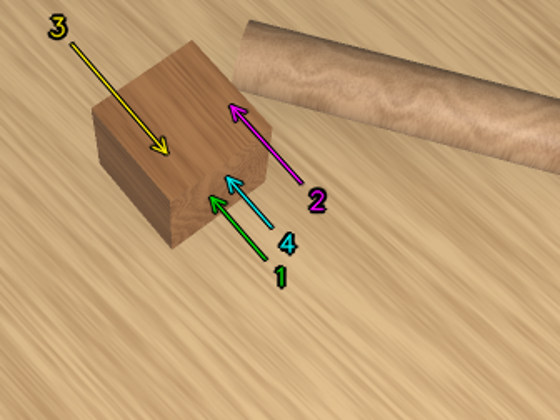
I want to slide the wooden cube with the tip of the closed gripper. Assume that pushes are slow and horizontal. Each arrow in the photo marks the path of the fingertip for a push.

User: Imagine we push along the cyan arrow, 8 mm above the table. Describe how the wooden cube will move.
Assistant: It slides, and turns counterclockwise by about 25° (seen from above).
